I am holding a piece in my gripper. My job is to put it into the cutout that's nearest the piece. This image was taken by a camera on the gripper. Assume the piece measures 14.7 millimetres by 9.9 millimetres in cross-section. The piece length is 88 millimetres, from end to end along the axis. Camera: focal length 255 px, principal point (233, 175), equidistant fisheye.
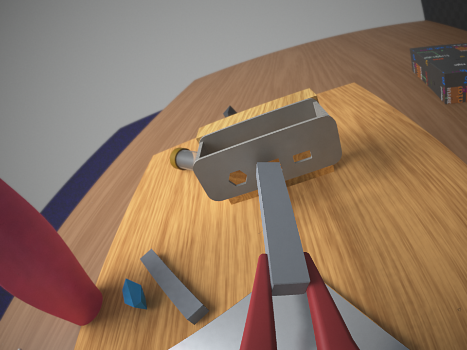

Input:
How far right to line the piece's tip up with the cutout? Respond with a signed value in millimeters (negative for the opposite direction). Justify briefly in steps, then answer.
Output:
Leading end at (267, 168), cutout at (269, 167)
Gap along the axis ≈ 6.0 mm
Pushed straight in, it lands at (266, 163)
Its miss has a component of 2.3 px left
Scale that way ≈ 1.48 px/mm
Offset = 2.3 / 1.48 = 1.6 mm
=> +1.6
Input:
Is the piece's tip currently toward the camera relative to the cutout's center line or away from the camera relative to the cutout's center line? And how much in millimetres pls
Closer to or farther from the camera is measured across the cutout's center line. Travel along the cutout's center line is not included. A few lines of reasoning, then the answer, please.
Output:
Leading end at (267, 168), cutout at (269, 167)
Gap along the axis ≈ 6.0 mm
Pushed straight in, it lands at (266, 163)
Its miss has a component of 4.7 px toward the camera
Scale that way ≈ 1.25 px/mm
Offset = 4.7 / 1.25 = 3.8 mm
=> Toward, 3.8 mm
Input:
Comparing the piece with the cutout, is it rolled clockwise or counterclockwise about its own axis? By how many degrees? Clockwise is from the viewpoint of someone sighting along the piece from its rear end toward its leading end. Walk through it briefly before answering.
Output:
Across its leading end, its midline runs from (256, 168) to (278, 168)
Matched to the cutout, that would run from (257, 172) to (278, 165)
So it's rolled about 22° clockwise
=> Clockwise, 22°
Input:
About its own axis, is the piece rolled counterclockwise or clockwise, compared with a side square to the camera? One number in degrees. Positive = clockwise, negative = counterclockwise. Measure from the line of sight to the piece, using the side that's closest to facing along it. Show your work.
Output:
Across its leading end, its midline runs from (256, 168) to (278, 168)
Square to the camera, that would run from (256, 170) to (278, 166)
So it's rolled about 14° clockwise
=> +14
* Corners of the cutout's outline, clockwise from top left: (256, 165), (278, 158), (282, 170), (261, 177)
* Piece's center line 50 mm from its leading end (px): (278, 223)
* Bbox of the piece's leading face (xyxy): [256, 162, 279, 174]
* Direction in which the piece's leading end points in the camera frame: [0.00, -0.56, 0.83]
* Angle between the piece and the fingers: 0°
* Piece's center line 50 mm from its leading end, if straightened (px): (278, 223)
